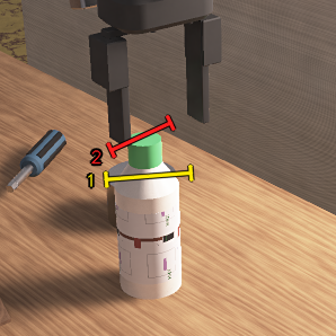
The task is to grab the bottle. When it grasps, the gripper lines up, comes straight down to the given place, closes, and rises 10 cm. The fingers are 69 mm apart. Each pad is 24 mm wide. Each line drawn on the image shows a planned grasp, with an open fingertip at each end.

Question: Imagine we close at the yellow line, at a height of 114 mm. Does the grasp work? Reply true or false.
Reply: false
